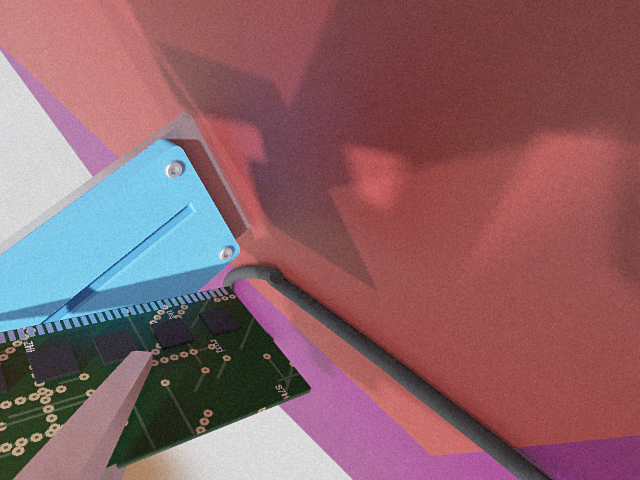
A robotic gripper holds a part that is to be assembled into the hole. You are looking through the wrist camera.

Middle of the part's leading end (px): x=103, y=313
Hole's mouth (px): x=87, y=293
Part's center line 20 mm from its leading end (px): x=129, y=364
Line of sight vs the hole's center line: 38°
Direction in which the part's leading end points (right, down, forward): [-0.59, -0.52, 0.62]
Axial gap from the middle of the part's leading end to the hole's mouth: 11.3 mm
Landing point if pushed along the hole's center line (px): x=86, y=292
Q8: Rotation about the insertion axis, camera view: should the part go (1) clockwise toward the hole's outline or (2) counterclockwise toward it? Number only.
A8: 2
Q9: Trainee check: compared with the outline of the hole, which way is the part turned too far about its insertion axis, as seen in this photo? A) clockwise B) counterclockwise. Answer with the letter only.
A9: A
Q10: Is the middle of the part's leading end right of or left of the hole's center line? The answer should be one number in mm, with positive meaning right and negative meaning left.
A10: -0.1
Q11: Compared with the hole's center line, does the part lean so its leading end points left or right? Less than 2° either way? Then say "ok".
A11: Right
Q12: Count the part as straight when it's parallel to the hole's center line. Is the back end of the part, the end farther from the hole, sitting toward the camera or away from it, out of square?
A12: Away from it
